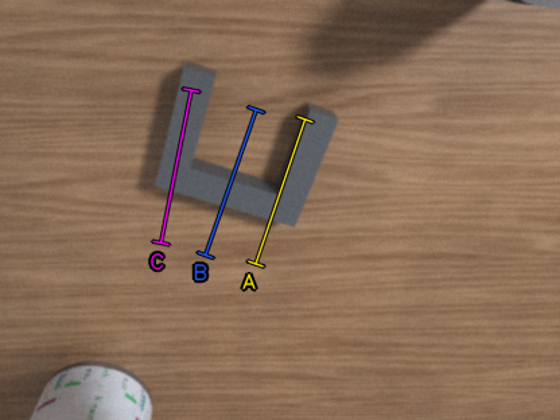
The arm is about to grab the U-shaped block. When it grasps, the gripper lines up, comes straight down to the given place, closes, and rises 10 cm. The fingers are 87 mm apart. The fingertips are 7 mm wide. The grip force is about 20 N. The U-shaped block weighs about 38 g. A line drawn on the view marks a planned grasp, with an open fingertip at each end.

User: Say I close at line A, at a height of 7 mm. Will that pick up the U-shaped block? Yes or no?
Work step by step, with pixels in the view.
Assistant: Open fingertips: (255, 263) and (305, 119)
Way in: a finger hits the U-shaped block at (313, 126).
Answer: No
